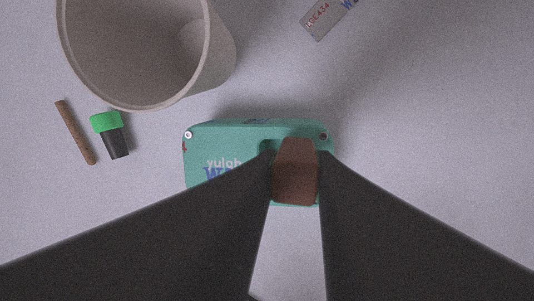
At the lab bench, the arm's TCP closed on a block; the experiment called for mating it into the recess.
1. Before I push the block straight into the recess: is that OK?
No. Twist the block 4.1° counterclockwise, as seen from its back end. Move the block 10.5 mm left and 3.2 mm down in the image. Then guide it straight in.
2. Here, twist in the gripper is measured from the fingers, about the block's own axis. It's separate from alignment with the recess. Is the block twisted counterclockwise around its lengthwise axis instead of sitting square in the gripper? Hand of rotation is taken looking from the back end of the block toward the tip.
No
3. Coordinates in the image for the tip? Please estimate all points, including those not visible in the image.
(296, 152)
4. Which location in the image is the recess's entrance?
(276, 156)
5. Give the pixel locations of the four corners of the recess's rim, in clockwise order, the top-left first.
(258, 139), (293, 139), (293, 173), (259, 172)
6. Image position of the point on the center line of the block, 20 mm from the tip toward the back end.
(295, 163)
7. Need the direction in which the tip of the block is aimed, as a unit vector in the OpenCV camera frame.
[0.14, -0.22, 0.96]
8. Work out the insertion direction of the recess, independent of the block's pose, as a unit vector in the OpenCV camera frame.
[0.15, -0.22, 0.96]
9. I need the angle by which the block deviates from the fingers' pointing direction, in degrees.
2.3
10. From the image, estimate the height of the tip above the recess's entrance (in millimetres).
2.0
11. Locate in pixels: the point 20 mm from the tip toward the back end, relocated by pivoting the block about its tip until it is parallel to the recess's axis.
(295, 163)
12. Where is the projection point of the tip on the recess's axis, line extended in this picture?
(275, 157)
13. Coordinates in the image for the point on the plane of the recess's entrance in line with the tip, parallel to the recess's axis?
(296, 151)
